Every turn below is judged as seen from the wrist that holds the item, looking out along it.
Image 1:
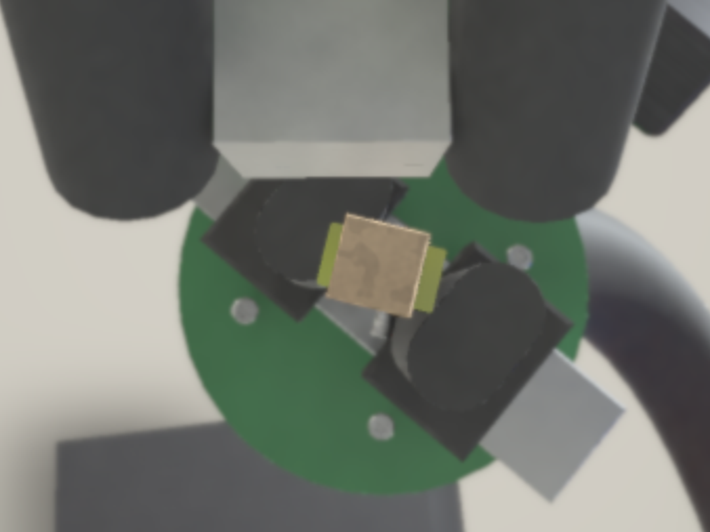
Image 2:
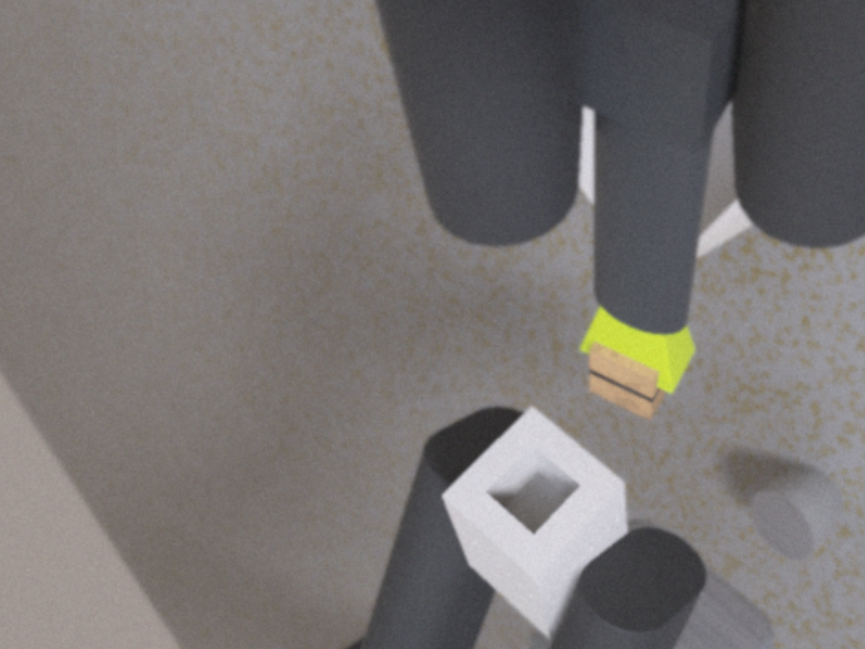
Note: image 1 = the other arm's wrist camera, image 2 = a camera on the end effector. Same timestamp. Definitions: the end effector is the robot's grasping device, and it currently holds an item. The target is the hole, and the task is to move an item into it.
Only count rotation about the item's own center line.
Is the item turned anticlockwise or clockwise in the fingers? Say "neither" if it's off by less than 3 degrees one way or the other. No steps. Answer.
clockwise
